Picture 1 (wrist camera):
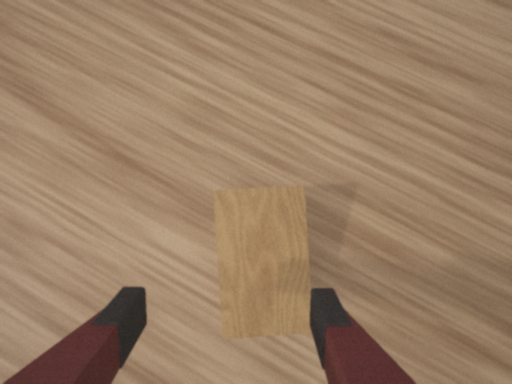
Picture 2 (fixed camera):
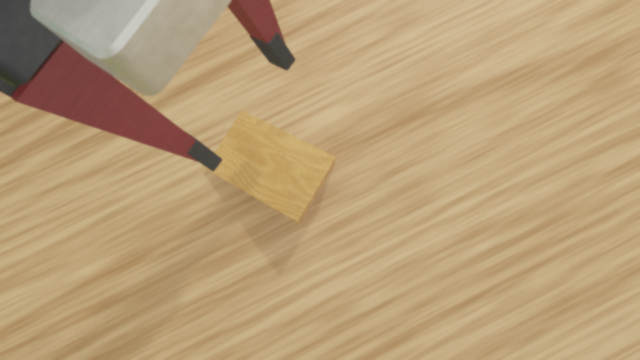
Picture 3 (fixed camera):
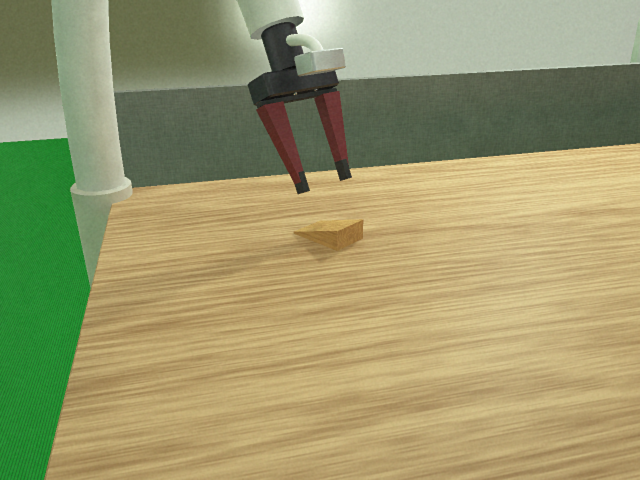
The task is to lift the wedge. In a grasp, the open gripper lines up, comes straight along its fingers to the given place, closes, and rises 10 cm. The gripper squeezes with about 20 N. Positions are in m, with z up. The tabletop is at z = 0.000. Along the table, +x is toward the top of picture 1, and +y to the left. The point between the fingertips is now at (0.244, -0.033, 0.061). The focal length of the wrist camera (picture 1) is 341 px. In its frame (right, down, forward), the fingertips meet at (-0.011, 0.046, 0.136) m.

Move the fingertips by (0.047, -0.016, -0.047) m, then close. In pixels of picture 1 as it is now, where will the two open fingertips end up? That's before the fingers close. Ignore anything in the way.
(206, 214) and (321, 215)

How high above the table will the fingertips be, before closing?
0.014 m

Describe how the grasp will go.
It's held firmly, and lifts cleanly.

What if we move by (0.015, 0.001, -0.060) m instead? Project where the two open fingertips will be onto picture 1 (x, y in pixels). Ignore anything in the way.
(178, 272) and (290, 273)

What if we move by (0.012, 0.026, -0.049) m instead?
(127, 278) and (246, 279)

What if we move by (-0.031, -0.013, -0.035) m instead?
(191, 370) and (328, 371)
